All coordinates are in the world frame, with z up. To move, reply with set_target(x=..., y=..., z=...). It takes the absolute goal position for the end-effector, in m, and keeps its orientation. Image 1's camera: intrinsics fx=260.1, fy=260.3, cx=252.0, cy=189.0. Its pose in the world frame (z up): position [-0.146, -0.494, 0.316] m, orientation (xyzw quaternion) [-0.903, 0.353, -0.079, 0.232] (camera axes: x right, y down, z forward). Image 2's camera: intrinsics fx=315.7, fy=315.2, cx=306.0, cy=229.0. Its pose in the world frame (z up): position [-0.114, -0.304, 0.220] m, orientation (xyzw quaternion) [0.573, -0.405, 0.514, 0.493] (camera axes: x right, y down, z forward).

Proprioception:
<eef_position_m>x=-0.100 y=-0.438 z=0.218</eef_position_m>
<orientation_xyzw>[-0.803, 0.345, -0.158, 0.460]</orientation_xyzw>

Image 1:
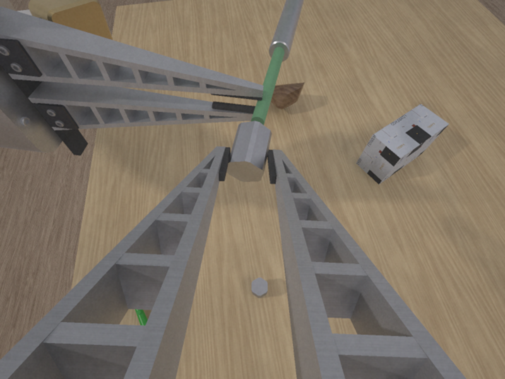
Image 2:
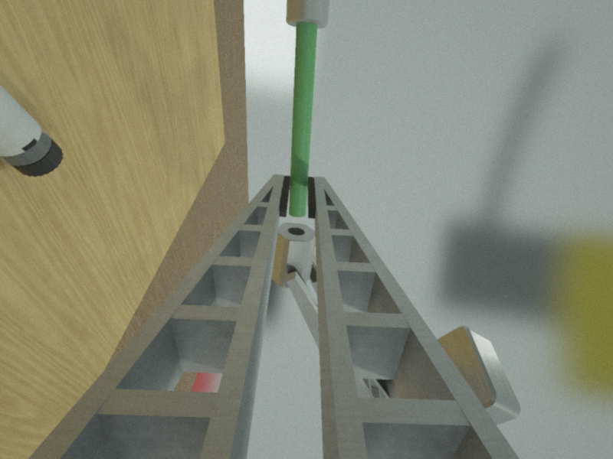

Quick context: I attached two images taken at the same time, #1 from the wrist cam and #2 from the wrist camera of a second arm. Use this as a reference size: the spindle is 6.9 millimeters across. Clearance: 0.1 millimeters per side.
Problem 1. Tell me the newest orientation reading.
[-0.803, 0.345, -0.158, 0.460]
